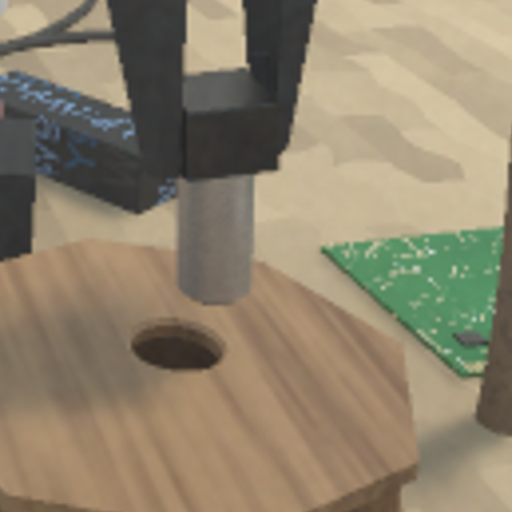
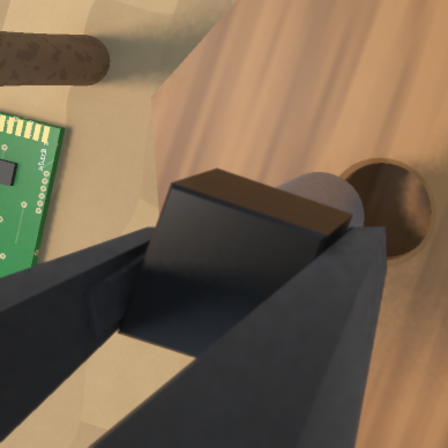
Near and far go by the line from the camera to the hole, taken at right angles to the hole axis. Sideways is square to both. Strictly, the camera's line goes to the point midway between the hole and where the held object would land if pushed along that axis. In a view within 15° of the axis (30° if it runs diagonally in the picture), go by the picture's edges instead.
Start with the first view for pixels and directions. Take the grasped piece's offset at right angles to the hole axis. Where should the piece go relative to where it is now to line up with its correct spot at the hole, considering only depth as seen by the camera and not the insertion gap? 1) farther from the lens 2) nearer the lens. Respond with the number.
2

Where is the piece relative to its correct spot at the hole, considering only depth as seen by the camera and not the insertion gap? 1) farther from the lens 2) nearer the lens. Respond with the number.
1

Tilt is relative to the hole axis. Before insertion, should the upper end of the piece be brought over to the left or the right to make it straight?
right

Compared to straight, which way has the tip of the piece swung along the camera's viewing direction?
Away from the camera

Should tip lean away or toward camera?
toward

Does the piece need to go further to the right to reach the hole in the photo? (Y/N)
N
